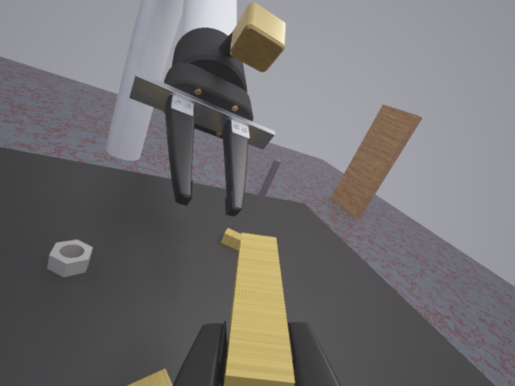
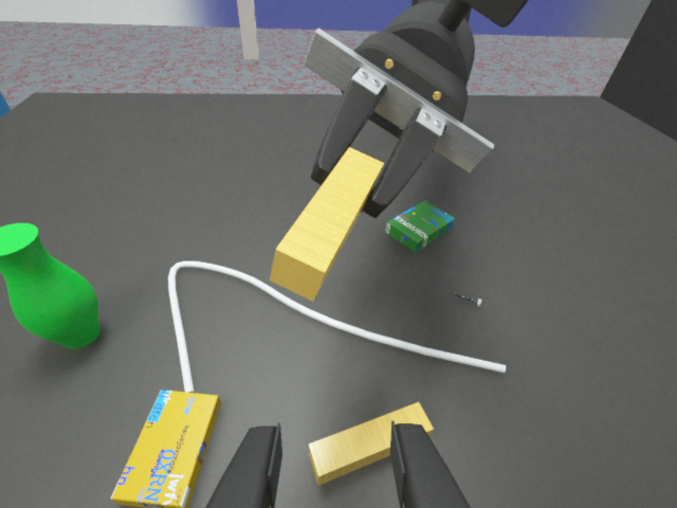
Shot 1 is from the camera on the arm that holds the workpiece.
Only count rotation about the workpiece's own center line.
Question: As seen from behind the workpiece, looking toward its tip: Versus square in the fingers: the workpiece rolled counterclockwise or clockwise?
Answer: clockwise

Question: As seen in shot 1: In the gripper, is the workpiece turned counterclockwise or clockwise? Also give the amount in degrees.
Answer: clockwise, 9 degrees
